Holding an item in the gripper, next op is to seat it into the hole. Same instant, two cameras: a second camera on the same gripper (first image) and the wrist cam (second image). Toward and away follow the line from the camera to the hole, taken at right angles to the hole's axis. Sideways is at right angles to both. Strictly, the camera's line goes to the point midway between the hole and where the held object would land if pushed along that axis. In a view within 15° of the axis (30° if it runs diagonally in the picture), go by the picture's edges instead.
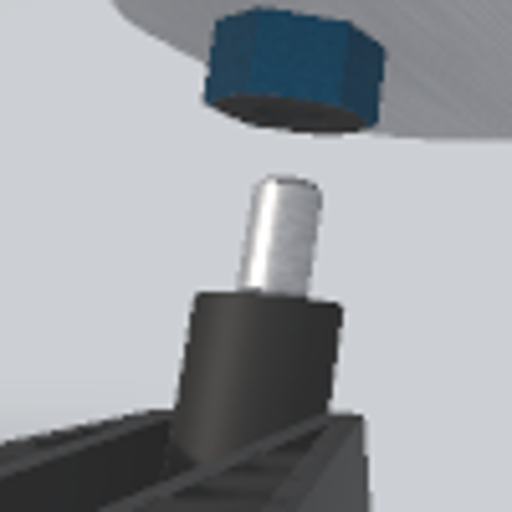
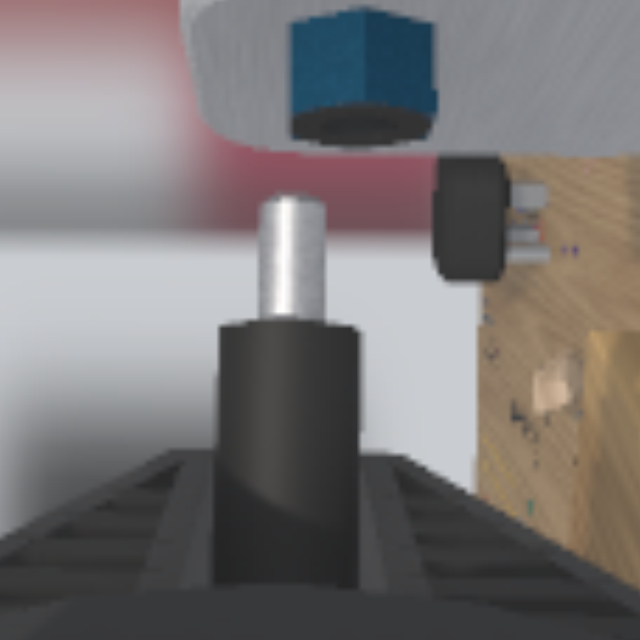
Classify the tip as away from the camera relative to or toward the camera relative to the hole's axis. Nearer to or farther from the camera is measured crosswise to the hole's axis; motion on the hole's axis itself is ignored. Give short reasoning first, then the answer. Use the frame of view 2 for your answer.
View 2: tip at (293, 198), hole at (360, 126)
View 1: tip at (290, 181), hole at (292, 115)
Let g be the gap along the axis, d the offset away from view 2's camera, and s the offset to the right in view 2
s ≈ -5.3 mm
In view 2 it looks 5.9 mm out along the axis: 0.95 g + 0.3 d + 0.01 s = 5.9
In view 1 it looks 0.6 mm across the axis (right is positive): 0.54 d + 0.84 s = 0.6
Solving: g = 3.3 mm, d = 9.4 mm
Answer: Away
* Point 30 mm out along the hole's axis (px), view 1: (239, 485)
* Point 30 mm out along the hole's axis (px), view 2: (362, 531)
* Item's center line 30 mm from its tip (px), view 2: (284, 574)
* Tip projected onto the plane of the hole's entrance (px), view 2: (294, 160)
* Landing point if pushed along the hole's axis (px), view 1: (295, 145)
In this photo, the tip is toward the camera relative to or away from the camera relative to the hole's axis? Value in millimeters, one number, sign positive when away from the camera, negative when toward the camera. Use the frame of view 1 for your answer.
10.7
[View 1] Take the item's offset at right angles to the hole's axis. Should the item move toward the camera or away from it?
toward
